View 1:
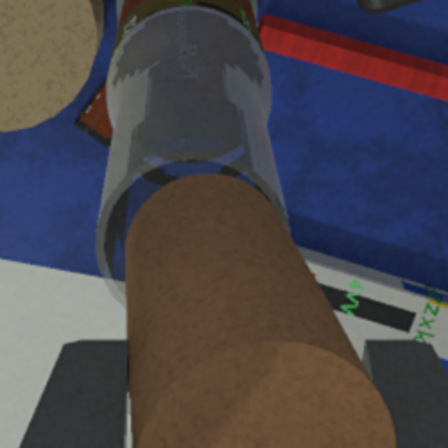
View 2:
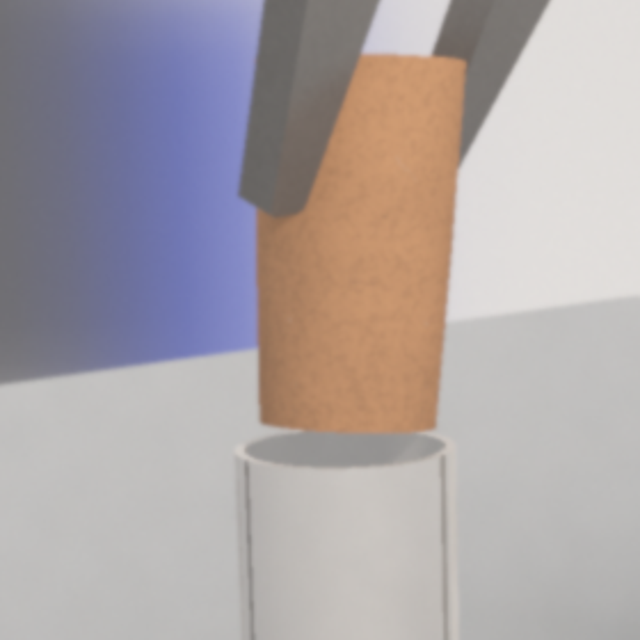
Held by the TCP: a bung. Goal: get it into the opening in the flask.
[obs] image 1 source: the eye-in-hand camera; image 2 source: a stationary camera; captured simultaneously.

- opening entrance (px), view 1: (193, 244)
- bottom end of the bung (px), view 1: (205, 249)
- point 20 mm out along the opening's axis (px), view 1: (195, 318)
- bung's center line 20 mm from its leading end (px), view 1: (226, 325)
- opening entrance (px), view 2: (344, 447)
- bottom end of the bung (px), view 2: (347, 424)
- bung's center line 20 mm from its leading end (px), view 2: (352, 267)
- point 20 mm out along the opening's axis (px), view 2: (340, 290)
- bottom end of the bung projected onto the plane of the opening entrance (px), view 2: (347, 444)
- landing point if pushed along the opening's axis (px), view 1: (204, 240)

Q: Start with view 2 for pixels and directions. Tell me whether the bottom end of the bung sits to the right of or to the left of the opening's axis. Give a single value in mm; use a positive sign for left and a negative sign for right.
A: -0.4

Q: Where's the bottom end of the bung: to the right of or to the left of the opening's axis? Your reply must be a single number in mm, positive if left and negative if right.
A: -0.4

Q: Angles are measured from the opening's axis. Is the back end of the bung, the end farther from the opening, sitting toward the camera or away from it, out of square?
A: Away from it

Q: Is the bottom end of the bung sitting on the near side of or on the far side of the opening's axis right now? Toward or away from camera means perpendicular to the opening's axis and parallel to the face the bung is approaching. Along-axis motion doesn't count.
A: far side
